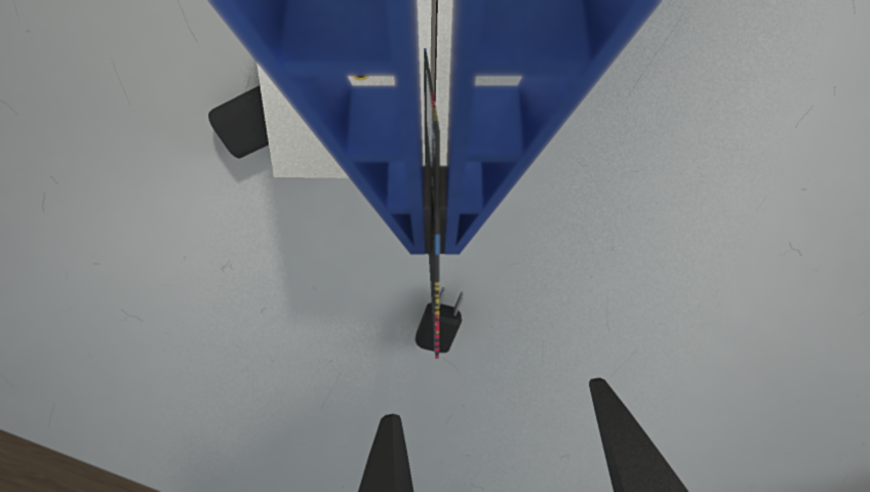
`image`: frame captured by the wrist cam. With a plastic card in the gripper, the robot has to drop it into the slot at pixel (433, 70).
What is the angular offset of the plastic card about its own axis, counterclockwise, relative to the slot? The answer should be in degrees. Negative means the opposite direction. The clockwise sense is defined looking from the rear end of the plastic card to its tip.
1

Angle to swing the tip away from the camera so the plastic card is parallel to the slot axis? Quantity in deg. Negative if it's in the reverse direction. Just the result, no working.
-1

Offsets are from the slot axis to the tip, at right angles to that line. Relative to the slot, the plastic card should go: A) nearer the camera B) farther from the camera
A

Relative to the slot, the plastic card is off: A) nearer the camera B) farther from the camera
B

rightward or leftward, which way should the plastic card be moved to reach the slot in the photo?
rightward

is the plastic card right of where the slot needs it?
no
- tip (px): (425, 130)
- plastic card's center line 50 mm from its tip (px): (430, 188)
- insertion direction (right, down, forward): [-0.01, -0.52, 0.85]
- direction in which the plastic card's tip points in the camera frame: [-0.04, -0.50, 0.86]

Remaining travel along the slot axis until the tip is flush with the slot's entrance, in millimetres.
Hard to tell from nearly end-on: roughly 0 to 17 mm. A side view would settle it.
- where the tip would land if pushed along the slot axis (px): (425, 126)
